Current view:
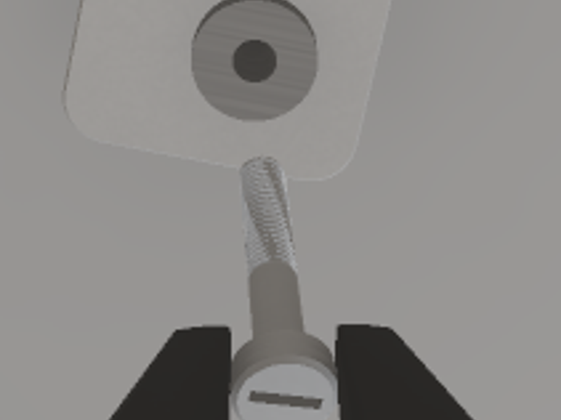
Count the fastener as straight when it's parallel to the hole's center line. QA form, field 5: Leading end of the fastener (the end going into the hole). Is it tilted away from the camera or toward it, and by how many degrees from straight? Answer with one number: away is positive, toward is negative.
-15°

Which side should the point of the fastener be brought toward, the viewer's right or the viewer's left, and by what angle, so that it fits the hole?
The viewer's right, 3°

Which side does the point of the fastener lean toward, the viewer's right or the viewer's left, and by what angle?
The viewer's left, 3°
